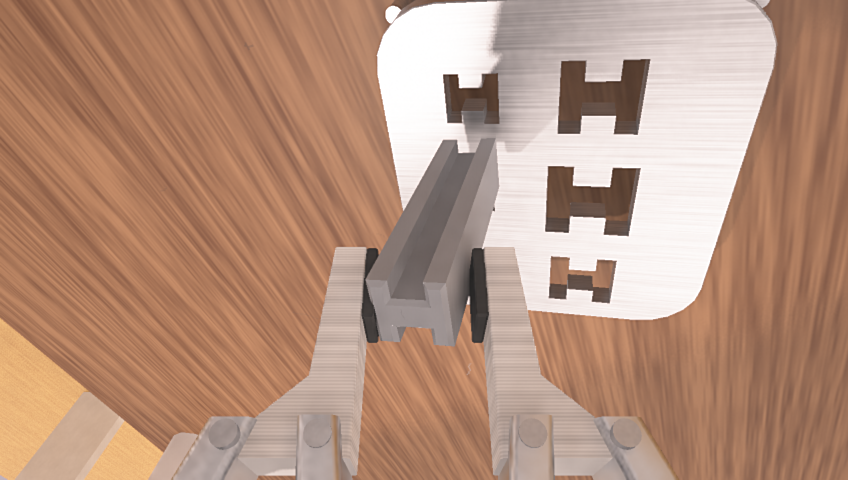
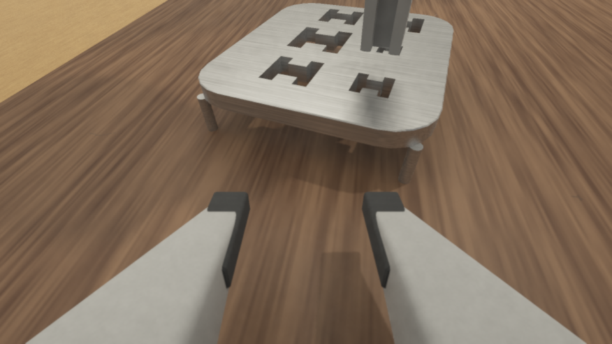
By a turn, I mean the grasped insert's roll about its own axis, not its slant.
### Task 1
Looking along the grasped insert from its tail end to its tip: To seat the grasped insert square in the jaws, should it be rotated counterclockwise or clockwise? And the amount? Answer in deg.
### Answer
Clockwise, 8 deg

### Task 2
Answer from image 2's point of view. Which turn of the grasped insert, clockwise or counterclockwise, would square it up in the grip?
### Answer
Clockwise
